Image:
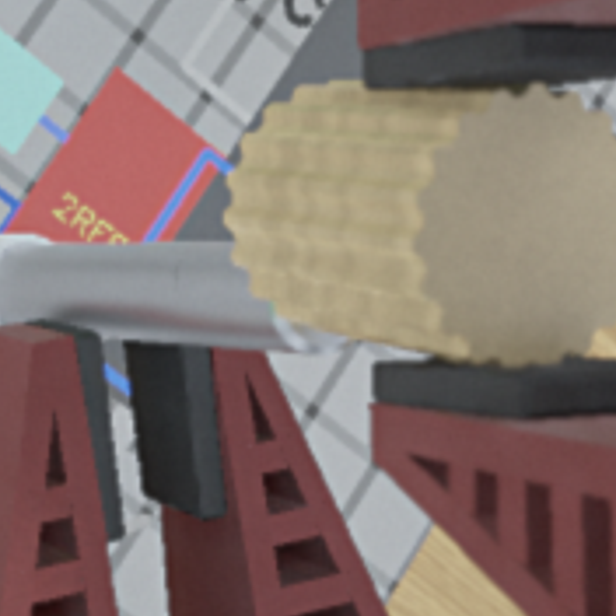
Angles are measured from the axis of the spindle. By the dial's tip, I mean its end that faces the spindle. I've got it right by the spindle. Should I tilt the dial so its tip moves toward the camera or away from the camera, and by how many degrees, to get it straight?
Tip away from the camera, 3°
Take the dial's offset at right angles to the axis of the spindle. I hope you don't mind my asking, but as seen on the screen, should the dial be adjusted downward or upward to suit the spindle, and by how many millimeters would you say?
Downward, 5.8 mm
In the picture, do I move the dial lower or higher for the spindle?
Move it lower in the picture.
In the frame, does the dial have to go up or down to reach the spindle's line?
It has to go down in the frame.
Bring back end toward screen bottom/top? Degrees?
Toward screen top, 5°
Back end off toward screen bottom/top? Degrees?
Toward screen bottom, 5°
